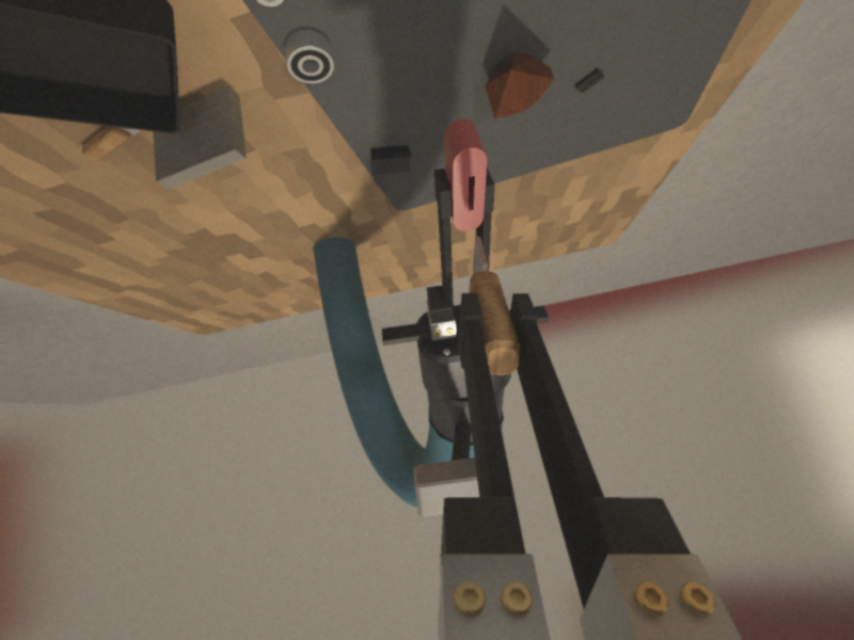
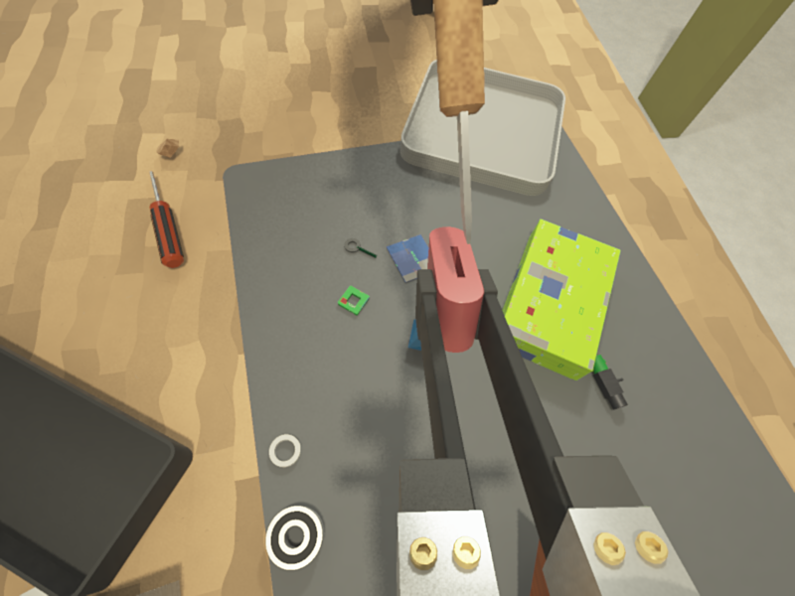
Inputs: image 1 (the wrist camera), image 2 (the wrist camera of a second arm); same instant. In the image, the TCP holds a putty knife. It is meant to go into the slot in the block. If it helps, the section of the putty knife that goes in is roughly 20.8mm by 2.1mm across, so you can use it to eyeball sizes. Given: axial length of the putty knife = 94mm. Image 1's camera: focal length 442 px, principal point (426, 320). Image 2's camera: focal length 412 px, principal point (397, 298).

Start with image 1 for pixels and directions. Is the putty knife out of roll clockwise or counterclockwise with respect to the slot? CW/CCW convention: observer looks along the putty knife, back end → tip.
clockwise

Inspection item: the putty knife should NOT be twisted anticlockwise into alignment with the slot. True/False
False

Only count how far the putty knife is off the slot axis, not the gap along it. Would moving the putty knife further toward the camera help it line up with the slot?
Yes

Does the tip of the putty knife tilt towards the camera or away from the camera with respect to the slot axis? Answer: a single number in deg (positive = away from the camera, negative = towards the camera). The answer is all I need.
22

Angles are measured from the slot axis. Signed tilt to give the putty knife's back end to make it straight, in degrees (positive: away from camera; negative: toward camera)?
+22°

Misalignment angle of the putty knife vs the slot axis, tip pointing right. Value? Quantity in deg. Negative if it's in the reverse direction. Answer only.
1
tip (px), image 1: (475, 250)
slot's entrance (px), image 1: (471, 194)
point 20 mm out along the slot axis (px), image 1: (479, 219)
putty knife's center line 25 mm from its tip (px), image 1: (480, 271)
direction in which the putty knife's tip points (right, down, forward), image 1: [-0.01, -0.55, 0.84]
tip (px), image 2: (467, 239)
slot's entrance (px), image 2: (457, 261)
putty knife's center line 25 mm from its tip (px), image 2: (463, 160)
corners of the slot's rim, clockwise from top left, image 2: (450, 246), (457, 246), (465, 277), (457, 277)
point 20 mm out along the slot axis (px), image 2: (463, 216)
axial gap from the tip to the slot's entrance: 22.2 mm
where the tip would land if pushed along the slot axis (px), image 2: (459, 290)
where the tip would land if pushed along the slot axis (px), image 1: (467, 221)

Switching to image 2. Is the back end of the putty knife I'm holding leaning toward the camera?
No.

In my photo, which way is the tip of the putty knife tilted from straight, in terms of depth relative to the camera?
Toward the camera
